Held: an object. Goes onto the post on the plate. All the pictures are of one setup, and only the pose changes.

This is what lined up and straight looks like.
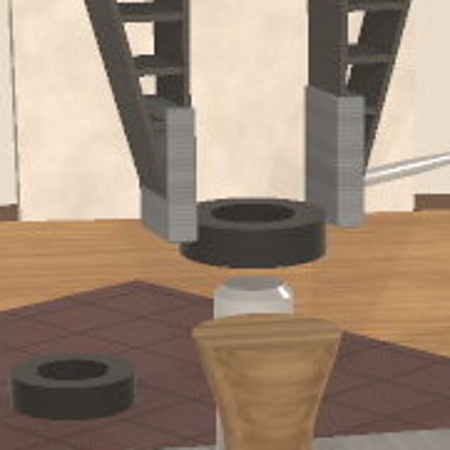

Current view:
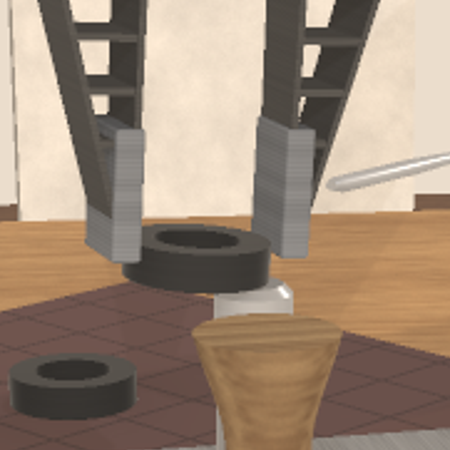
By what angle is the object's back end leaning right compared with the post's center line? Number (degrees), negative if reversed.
4

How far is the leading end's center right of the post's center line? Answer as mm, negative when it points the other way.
-12.4

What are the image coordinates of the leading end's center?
(195, 277)

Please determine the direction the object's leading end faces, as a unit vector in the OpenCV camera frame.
[-0.08, 0.95, 0.30]

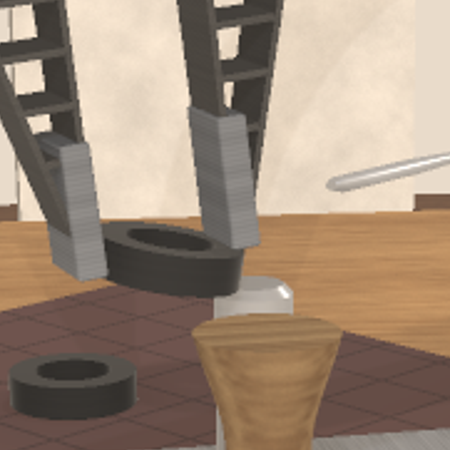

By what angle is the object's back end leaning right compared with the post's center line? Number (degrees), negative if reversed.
9

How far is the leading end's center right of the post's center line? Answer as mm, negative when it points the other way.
-18.9

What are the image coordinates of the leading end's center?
(164, 278)

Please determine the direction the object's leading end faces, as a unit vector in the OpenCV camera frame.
[-0.17, 0.95, 0.28]

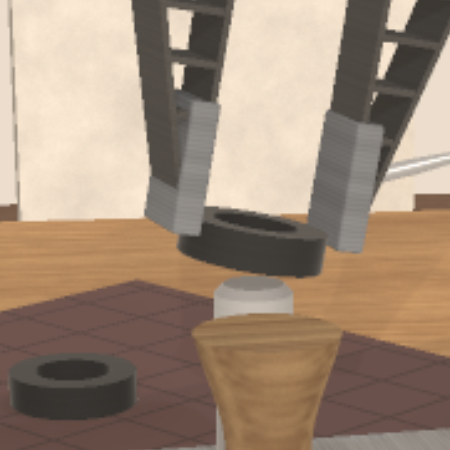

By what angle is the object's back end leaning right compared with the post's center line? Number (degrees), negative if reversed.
10

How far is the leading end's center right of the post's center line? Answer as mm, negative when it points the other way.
-0.8

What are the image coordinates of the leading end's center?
(249, 260)

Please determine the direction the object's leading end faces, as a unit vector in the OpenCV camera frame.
[-0.19, 0.95, 0.24]

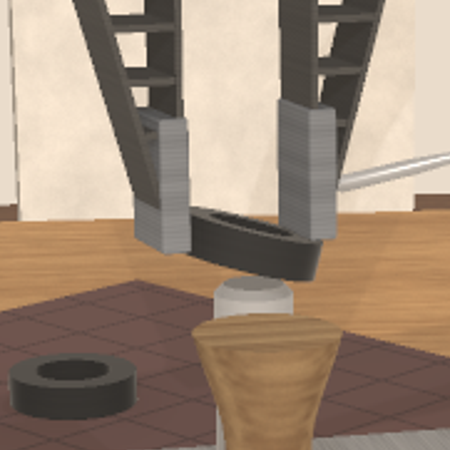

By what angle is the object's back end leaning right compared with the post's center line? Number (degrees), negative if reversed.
14

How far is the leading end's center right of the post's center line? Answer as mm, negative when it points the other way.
-2.3

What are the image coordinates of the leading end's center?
(242, 262)

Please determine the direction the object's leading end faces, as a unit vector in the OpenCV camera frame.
[-0.25, 0.95, 0.18]

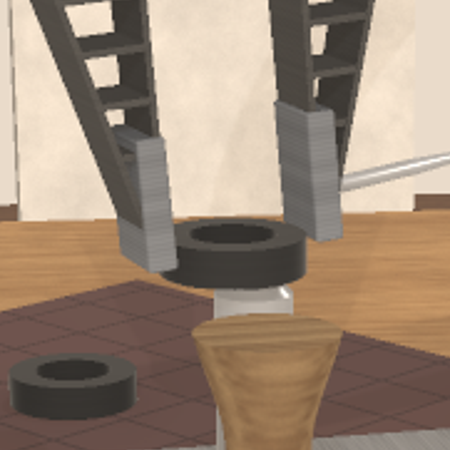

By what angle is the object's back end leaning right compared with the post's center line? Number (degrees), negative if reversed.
0

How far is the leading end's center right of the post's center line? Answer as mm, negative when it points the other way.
-4.4

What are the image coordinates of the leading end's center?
(232, 272)

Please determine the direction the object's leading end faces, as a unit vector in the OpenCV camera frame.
[-0.02, 0.94, 0.33]

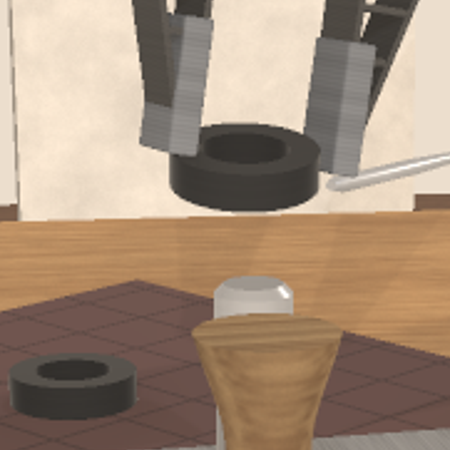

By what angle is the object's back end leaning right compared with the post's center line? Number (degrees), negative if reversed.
1

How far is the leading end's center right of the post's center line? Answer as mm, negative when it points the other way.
-1.6

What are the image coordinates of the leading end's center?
(244, 185)

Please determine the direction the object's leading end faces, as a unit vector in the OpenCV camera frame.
[-0.06, 0.88, 0.47]

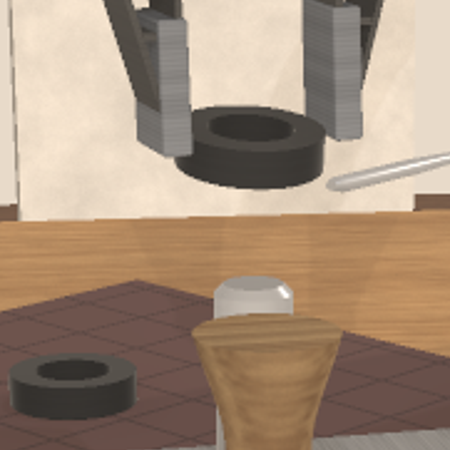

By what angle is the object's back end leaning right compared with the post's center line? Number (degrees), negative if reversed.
3

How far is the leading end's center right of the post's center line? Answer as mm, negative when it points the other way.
-0.6

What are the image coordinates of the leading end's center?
(249, 165)

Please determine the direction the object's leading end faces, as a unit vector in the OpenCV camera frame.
[-0.09, 0.90, 0.43]
